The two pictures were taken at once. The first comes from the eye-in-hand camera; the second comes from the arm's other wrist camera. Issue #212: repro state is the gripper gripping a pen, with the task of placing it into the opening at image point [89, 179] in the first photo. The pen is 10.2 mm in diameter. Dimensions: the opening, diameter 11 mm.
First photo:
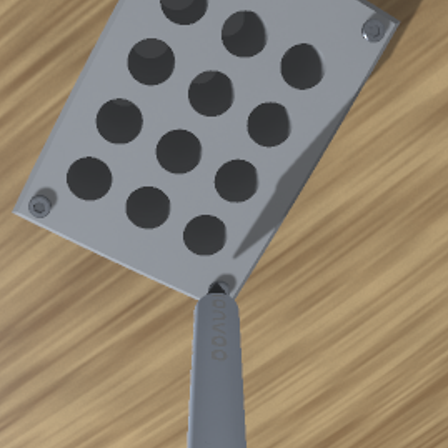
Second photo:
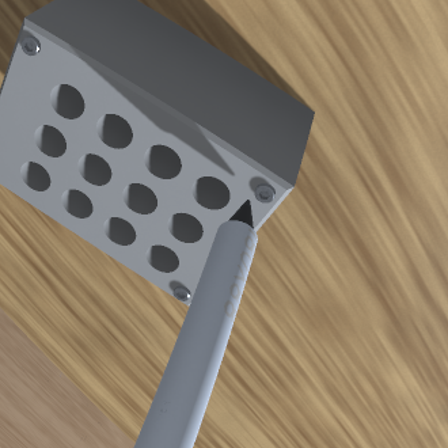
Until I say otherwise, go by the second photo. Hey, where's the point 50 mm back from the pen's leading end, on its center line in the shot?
(197, 355)

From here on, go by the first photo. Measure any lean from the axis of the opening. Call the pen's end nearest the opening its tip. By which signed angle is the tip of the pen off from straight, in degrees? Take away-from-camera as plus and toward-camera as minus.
-2°

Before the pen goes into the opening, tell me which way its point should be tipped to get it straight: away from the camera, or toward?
Away

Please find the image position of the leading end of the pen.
(216, 284)

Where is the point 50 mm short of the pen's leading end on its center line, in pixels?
(216, 410)

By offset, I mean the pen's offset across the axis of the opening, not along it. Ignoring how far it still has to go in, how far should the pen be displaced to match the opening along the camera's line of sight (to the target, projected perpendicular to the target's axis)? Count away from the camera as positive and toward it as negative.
-26.8 mm

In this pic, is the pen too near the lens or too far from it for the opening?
Too far

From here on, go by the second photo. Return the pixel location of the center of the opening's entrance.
(162, 259)

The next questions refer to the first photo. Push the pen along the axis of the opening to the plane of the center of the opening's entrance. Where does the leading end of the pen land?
(215, 277)

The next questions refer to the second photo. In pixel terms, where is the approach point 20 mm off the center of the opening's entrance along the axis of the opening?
(138, 302)

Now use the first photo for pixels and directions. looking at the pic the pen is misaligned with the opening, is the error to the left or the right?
to the right

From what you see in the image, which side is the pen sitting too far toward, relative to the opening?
The right

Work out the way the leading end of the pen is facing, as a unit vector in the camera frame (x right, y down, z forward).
[0.00, -0.30, 0.95]

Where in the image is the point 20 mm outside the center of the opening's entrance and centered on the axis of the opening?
(82, 208)

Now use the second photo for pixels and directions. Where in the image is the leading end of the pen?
(248, 201)

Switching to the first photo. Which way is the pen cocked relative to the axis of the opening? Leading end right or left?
right

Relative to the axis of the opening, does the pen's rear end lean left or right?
left

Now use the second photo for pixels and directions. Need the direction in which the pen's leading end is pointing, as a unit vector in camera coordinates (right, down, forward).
[0.36, -0.61, 0.70]

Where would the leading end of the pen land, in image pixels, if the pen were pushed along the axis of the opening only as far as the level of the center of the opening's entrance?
(251, 192)
